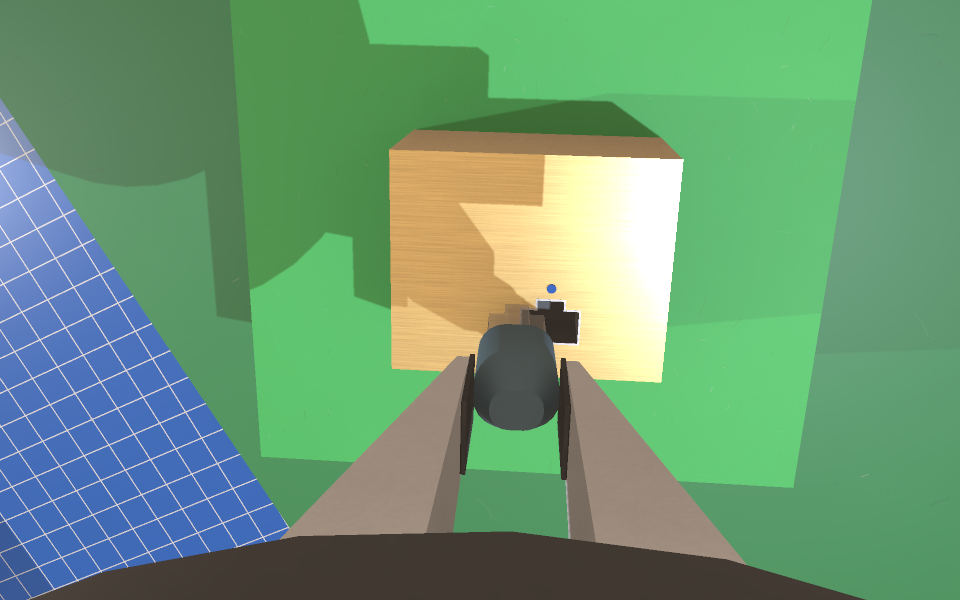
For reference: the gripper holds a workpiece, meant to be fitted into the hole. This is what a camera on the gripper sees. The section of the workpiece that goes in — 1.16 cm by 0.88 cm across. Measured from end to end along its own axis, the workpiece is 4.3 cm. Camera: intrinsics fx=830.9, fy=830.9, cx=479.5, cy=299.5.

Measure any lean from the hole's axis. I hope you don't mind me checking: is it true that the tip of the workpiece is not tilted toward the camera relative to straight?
Yes
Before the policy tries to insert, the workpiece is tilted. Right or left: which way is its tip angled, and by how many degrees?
Left, 2 degrees
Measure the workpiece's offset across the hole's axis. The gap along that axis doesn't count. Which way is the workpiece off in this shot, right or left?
It's off to the left.
